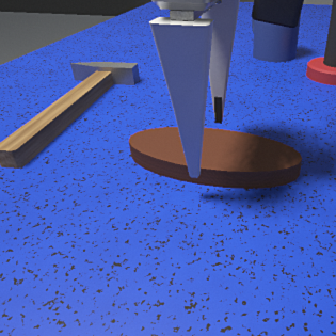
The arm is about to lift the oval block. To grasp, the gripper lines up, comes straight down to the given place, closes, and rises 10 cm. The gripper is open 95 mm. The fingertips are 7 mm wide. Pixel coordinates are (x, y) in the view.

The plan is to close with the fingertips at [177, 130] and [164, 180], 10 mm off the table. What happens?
It's held firmly, and lifts cleanly.
